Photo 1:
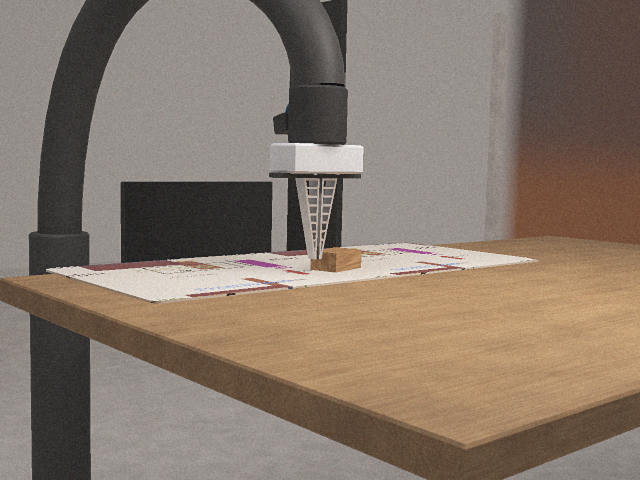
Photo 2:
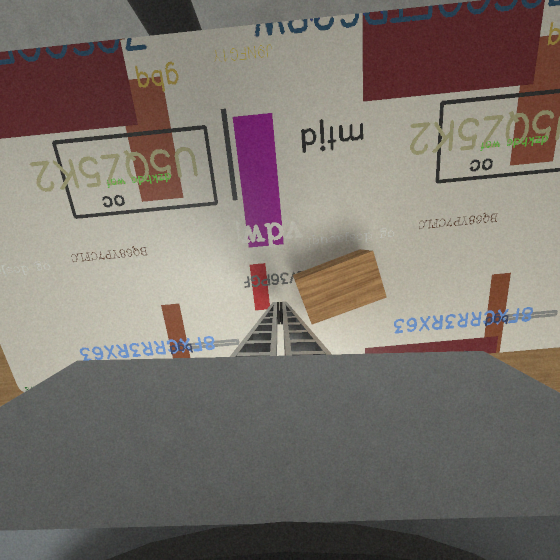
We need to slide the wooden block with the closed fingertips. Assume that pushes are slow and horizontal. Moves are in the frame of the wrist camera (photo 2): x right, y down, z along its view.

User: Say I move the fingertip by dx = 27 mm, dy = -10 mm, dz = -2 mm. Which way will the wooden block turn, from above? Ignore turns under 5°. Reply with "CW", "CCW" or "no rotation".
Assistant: no rotation

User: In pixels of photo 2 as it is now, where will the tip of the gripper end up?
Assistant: (313, 297)

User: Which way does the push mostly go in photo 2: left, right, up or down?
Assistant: right
